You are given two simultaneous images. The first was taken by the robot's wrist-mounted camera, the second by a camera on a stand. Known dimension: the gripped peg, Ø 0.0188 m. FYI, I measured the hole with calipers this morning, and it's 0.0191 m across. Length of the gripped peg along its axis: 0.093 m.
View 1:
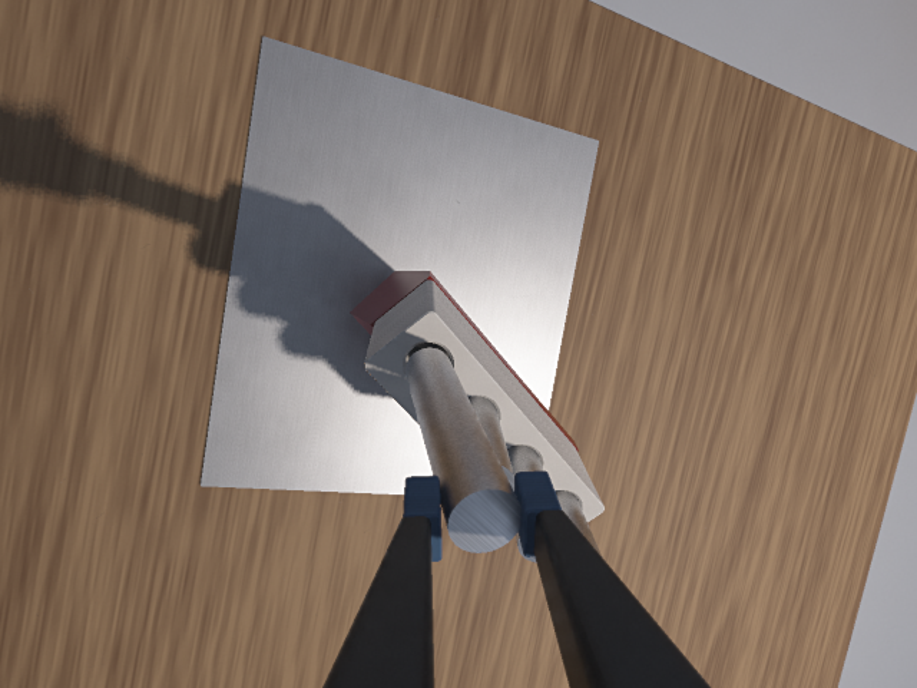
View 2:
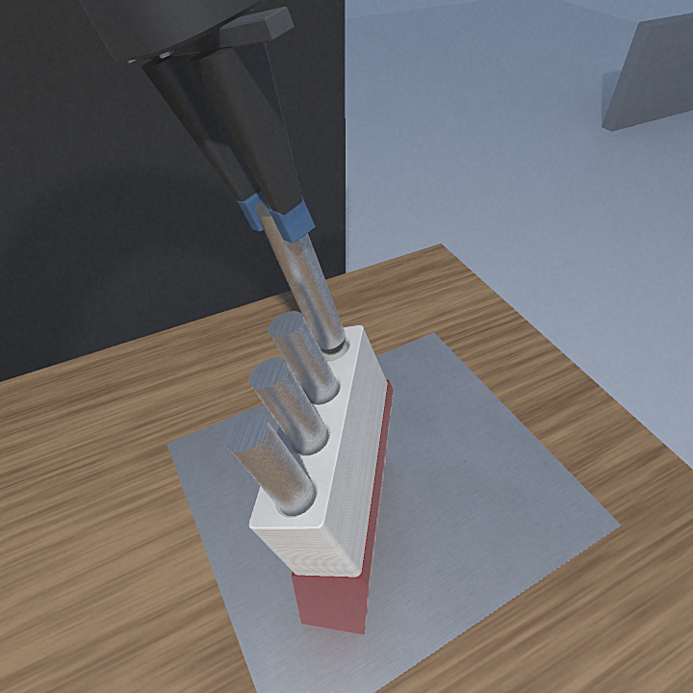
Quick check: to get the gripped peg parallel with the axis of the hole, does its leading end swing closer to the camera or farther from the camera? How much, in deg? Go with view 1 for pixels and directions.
0°
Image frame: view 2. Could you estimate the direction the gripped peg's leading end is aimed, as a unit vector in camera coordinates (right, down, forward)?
[0.25, 0.64, 0.73]
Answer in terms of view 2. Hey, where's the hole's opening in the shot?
(333, 348)
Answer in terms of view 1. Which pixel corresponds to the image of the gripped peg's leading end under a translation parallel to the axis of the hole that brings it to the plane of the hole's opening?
(428, 361)
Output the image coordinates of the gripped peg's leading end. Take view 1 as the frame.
(428, 369)
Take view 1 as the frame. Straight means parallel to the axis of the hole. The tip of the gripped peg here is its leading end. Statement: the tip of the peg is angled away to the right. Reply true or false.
false
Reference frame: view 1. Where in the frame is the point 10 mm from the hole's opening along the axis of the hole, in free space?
(428, 374)
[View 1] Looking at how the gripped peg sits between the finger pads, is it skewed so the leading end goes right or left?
Left
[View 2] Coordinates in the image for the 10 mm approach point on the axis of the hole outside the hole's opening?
(327, 336)
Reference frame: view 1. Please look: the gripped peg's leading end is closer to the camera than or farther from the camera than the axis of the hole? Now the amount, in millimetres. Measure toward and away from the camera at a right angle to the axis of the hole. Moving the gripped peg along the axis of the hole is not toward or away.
1 mm closer
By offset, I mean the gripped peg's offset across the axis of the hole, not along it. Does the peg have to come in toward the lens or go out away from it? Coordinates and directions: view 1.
out
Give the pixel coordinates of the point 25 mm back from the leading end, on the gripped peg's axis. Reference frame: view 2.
(317, 307)
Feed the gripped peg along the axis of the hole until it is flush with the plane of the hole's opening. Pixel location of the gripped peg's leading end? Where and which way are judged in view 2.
(334, 346)
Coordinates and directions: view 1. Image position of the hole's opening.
(428, 365)
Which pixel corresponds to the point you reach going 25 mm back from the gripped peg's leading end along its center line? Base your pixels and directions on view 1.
(438, 397)
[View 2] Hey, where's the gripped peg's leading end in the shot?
(330, 337)
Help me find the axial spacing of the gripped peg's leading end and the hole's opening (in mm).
8
